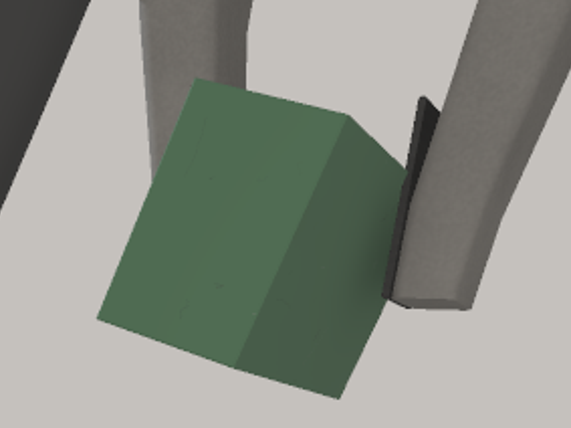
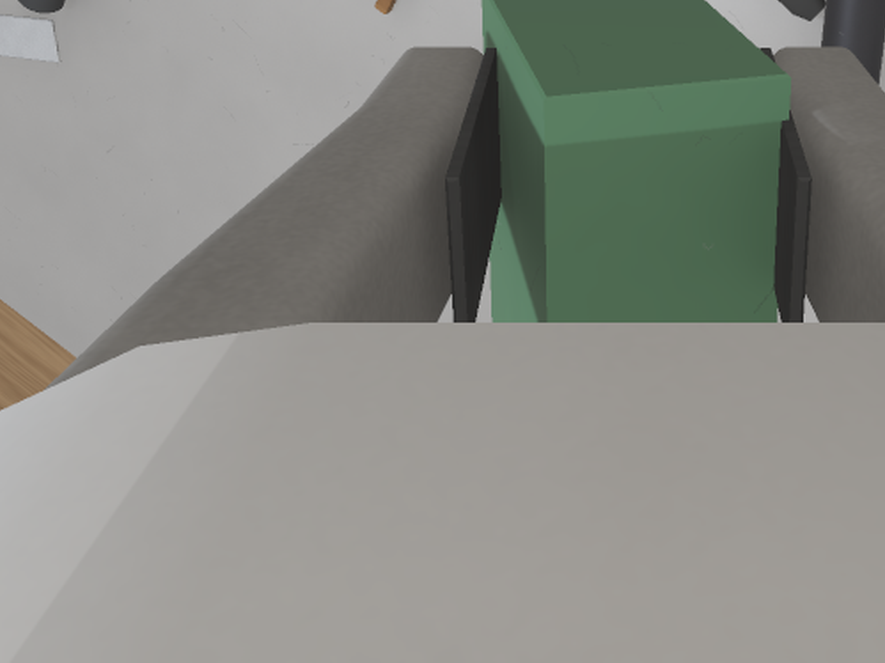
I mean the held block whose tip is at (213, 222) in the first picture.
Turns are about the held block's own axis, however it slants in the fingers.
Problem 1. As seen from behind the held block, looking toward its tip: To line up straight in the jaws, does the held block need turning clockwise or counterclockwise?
clockwise
